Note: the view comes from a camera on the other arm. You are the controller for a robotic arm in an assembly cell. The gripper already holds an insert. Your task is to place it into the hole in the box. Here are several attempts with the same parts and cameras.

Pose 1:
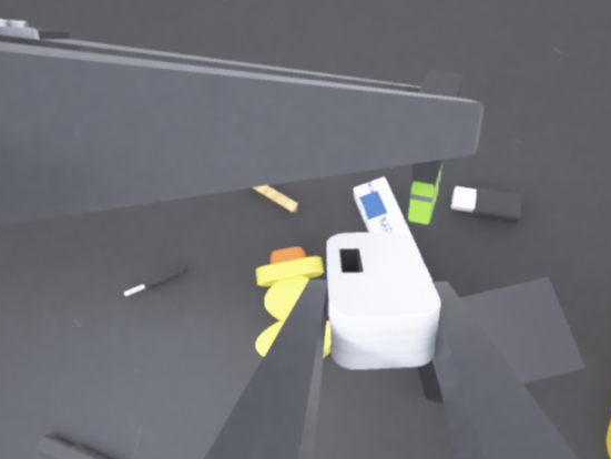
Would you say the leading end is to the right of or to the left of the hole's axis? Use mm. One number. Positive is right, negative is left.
19.5
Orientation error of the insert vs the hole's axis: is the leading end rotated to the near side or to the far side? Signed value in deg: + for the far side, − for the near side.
16
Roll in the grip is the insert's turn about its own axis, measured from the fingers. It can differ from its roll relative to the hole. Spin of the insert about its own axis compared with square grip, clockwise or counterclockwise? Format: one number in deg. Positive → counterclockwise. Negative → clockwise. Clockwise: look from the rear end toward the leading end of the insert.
-31

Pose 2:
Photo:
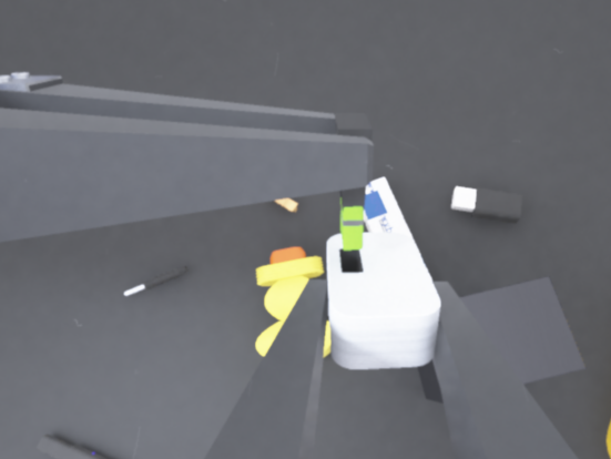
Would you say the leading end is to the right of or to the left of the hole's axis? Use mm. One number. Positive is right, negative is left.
0.0
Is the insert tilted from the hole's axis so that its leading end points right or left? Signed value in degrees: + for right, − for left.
0
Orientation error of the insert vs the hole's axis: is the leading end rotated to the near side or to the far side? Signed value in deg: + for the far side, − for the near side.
0
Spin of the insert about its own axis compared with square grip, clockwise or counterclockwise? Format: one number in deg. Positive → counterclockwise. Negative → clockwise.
0

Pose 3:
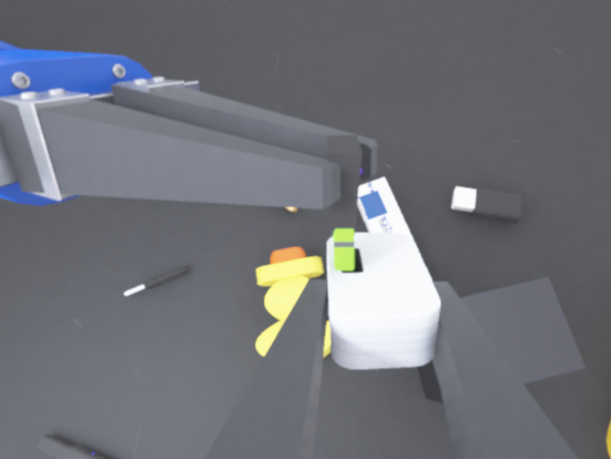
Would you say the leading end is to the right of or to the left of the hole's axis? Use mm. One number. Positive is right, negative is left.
-2.2
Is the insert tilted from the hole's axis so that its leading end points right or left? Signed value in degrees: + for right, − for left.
0
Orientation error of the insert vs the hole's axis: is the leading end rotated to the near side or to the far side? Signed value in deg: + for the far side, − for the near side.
-1
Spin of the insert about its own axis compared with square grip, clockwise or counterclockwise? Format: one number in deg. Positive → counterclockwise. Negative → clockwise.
30

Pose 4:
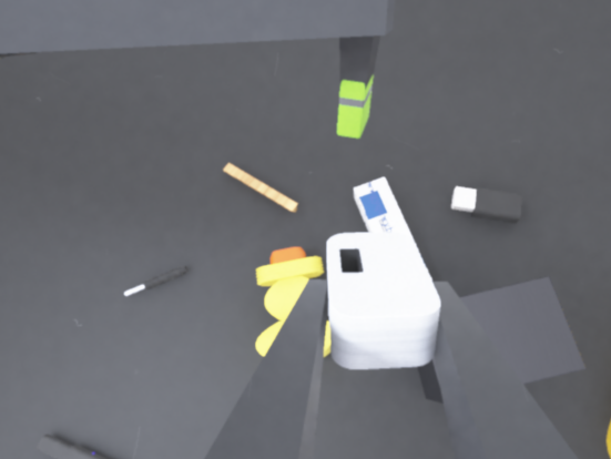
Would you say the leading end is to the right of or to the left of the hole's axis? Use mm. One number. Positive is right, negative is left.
0.3
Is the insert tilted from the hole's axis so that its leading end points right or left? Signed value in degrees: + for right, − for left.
-4
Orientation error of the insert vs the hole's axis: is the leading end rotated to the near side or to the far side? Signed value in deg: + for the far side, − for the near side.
10
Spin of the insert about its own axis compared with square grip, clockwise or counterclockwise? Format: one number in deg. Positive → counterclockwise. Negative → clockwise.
-14

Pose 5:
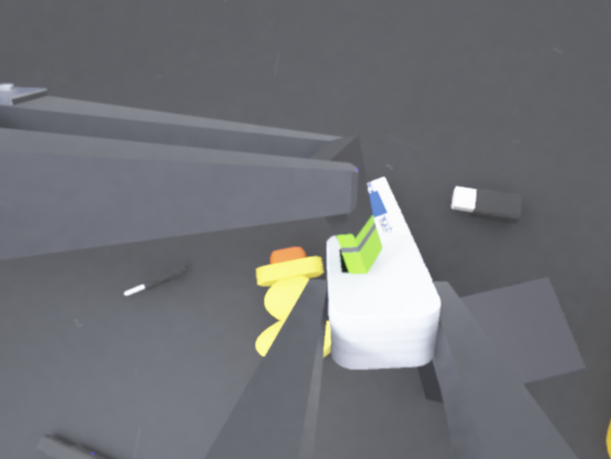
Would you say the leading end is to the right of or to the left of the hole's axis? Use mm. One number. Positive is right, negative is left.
4.7
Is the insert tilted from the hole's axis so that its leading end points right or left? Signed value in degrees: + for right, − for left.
18
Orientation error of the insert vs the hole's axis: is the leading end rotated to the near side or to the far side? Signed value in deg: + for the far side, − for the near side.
0
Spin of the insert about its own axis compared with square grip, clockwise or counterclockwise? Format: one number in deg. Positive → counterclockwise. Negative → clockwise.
-28

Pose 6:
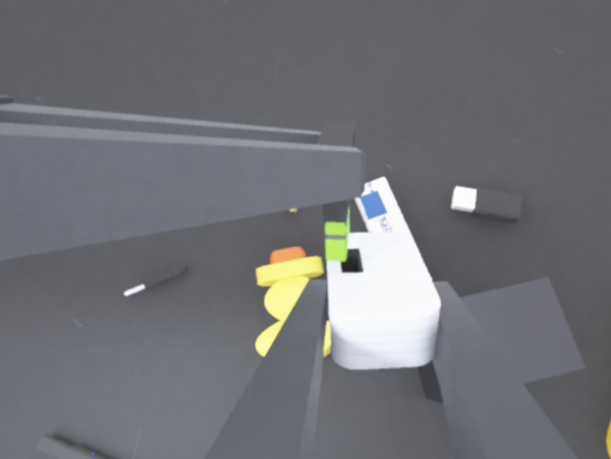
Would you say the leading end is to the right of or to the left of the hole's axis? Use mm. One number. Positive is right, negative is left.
-3.7
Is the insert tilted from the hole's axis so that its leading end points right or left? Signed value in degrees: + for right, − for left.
0
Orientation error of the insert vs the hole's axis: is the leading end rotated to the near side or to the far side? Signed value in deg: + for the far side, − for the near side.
8
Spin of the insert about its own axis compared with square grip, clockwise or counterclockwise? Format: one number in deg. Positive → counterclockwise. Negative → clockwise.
-16

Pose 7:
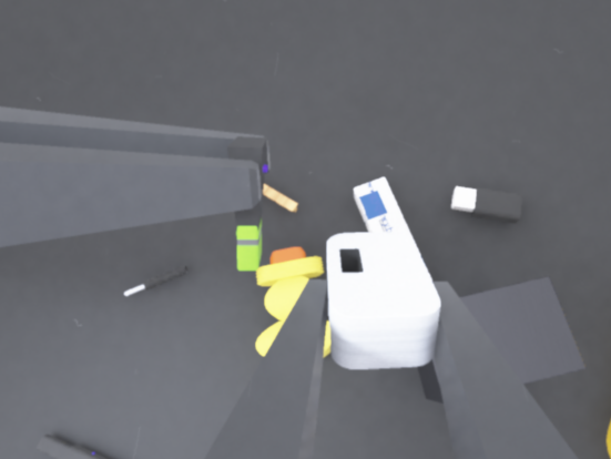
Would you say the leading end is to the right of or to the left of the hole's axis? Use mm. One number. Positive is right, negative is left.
-28.7
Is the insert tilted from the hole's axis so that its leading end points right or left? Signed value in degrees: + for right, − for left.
-4
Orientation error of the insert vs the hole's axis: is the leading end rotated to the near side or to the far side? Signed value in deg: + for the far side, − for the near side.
-7
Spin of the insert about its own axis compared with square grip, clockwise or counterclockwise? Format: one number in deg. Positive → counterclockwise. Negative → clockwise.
2

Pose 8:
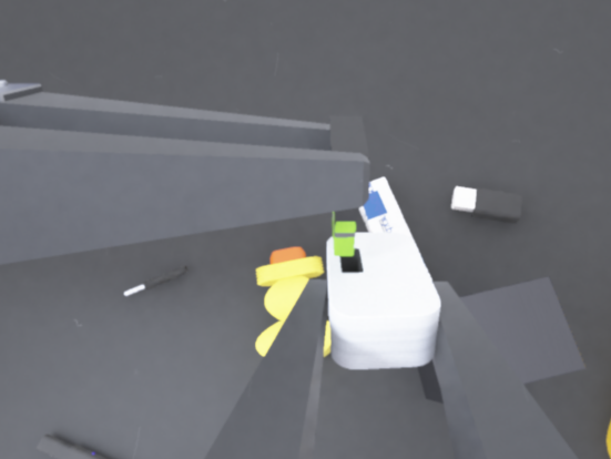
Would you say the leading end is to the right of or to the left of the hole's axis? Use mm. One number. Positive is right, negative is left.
-2.4
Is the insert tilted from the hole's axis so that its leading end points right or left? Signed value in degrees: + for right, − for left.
-2
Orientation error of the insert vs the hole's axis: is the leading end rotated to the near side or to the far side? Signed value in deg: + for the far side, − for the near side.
16
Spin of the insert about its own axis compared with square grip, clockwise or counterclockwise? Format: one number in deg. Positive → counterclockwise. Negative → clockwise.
0
